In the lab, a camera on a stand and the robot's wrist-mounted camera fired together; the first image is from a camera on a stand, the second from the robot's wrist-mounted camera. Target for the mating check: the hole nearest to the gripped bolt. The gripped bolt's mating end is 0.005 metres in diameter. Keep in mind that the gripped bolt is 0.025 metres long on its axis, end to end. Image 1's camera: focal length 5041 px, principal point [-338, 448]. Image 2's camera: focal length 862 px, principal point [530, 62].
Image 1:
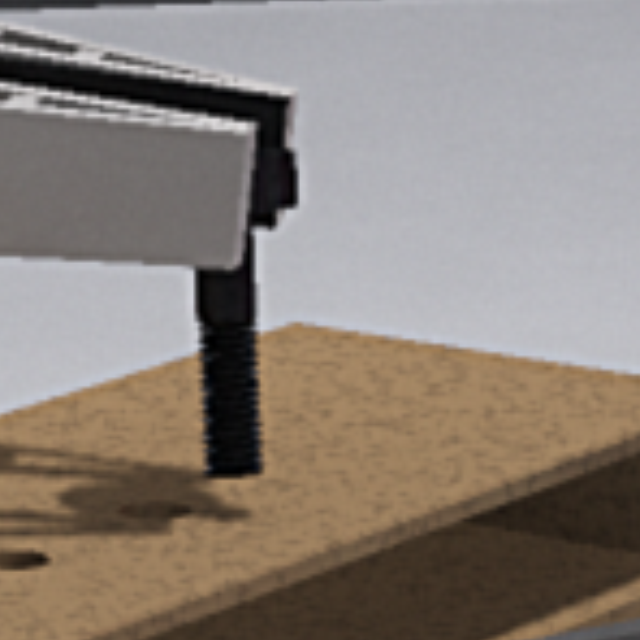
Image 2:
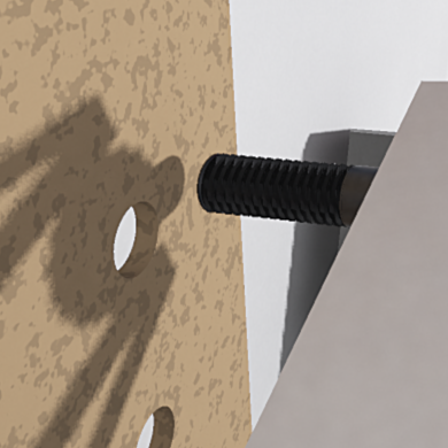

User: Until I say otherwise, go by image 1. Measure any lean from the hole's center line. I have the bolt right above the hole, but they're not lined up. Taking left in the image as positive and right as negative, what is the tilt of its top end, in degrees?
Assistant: 2.8°
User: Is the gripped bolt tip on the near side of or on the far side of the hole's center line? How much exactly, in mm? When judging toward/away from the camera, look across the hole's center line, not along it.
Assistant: near side, 1.2 mm
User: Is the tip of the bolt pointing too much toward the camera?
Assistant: Yes
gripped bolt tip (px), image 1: [234, 474]
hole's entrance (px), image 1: [155, 510]
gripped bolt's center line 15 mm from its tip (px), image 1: [225, 284]
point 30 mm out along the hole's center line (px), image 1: [155, 136]
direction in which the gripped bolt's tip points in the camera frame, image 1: [0.06, 0.99, 0.14]
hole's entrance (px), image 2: [137, 239]
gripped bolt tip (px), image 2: [213, 182]
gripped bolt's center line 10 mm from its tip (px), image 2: [326, 193]
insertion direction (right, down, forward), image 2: [-0.99, -0.08, 0.12]
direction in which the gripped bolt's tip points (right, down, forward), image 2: [-0.97, -0.06, 0.22]
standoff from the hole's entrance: 3.3 mm
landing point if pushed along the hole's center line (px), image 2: [175, 178]
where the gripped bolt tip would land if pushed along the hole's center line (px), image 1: [233, 515]
